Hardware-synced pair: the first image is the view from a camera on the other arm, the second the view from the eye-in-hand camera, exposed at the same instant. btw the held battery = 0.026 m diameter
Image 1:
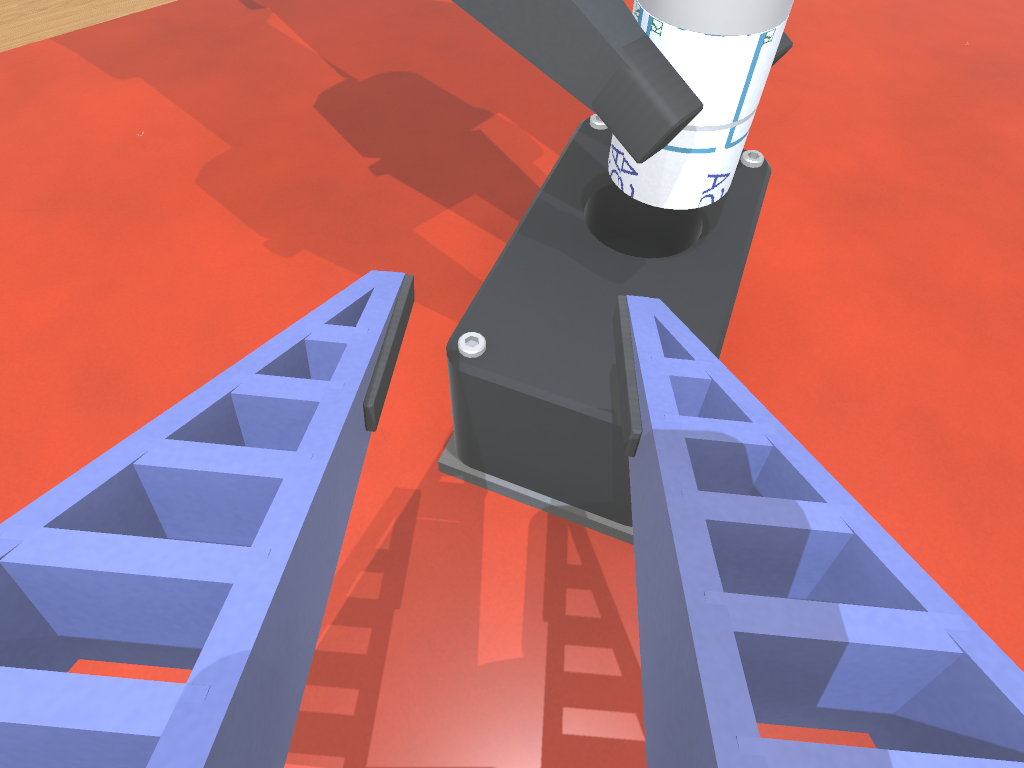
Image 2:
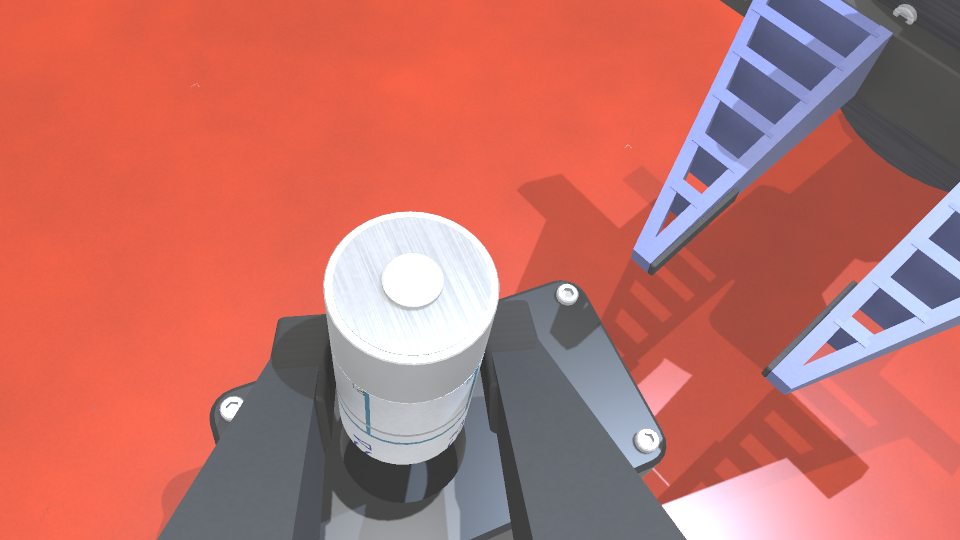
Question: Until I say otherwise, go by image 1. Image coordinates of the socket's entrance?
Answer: (643, 217)
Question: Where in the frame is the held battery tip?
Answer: (668, 171)
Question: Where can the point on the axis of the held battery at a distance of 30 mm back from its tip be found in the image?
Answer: (705, 25)
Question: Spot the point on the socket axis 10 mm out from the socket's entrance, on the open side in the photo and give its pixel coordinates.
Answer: (651, 180)
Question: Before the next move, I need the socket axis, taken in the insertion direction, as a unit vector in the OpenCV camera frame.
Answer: [-0.02, 0.59, 0.81]
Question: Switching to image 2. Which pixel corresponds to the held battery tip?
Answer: (404, 402)
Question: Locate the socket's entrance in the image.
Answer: (403, 439)
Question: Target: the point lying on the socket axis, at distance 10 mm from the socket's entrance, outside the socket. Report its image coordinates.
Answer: (405, 423)
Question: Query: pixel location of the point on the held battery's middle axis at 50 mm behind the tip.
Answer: (412, 282)
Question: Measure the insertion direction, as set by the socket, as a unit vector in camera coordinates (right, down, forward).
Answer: [-0.12, 0.51, 0.85]
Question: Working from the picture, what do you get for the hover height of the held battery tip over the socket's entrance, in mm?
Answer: 13.9 mm
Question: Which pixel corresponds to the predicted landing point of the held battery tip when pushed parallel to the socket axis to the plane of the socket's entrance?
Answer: (401, 424)
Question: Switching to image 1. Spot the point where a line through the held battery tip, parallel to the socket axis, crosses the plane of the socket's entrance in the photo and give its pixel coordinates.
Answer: (655, 222)
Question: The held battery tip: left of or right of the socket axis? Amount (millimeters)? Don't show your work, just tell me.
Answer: Right, 3.1 mm
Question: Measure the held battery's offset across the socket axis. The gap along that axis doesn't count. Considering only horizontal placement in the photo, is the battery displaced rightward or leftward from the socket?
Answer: It's displaced rightward.
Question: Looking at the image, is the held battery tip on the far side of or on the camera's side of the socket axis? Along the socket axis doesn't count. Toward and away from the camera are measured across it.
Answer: Camera's side
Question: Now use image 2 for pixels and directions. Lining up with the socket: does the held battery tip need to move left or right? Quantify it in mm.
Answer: Right, 0.8 mm
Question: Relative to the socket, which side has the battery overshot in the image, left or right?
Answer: Left
